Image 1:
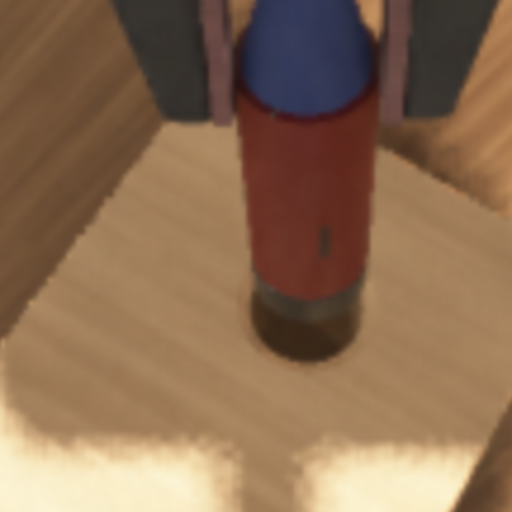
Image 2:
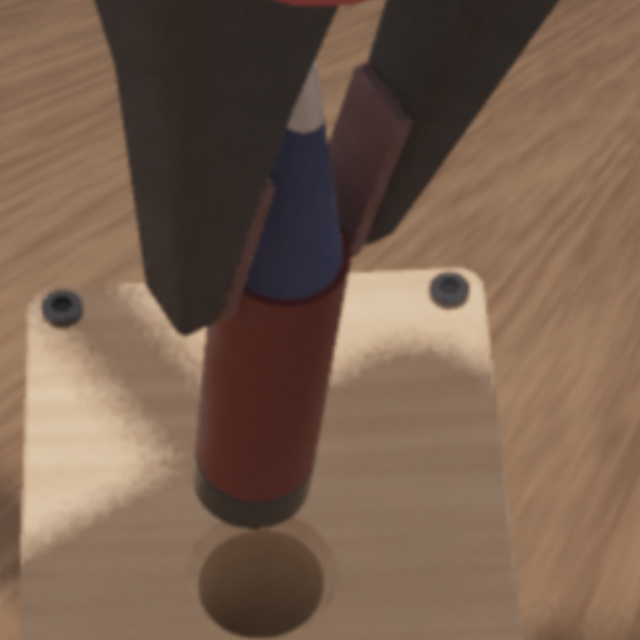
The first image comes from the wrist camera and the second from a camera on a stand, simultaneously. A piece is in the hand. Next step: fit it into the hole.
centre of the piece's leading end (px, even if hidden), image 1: (310, 272)
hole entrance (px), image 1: (307, 304)
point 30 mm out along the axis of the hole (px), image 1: (319, 235)
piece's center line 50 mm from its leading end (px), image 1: (307, 74)
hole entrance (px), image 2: (260, 576)
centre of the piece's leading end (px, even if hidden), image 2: (251, 481)
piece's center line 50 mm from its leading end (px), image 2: (281, 263)
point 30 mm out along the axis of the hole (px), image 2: (252, 458)
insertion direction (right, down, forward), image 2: [0.00, 0.57, 0.82]
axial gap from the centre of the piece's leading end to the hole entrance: 21.2 mm
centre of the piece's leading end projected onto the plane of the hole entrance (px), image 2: (257, 563)
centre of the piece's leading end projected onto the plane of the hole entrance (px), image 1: (302, 317)

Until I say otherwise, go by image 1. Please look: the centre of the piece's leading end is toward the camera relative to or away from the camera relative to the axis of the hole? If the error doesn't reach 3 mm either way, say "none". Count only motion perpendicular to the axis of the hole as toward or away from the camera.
none

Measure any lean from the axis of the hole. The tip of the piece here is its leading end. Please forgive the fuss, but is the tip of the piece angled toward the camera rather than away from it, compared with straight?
Yes

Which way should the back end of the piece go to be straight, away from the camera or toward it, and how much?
Toward the camera, 5 degrees.
